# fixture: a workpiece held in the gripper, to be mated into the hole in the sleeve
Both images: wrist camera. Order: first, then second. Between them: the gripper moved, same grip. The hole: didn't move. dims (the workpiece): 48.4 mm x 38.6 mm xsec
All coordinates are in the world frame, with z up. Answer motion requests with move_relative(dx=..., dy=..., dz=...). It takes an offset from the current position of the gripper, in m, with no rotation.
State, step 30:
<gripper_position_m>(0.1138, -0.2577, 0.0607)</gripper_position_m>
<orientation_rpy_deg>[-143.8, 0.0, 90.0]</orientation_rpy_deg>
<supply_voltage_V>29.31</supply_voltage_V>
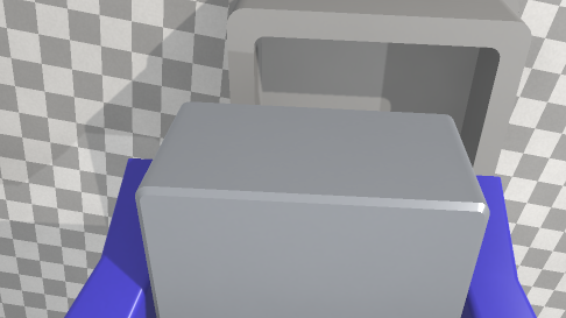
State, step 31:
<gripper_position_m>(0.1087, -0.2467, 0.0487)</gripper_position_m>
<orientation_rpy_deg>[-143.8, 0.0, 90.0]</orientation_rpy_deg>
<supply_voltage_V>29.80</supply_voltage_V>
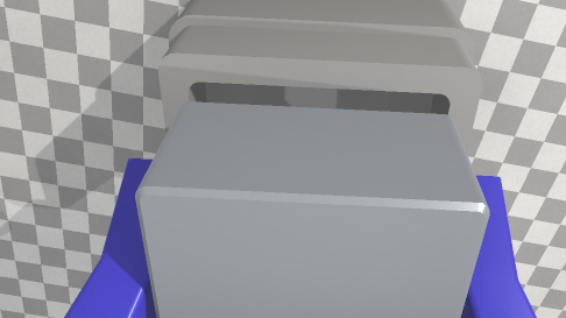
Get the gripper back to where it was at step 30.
move_relative(dx=0.0051, dy=-0.0110, dz=0.0120)
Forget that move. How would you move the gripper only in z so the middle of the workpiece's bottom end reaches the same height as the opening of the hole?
move_relative(dx=0.0000, dy=0.0000, dz=-0.0072)
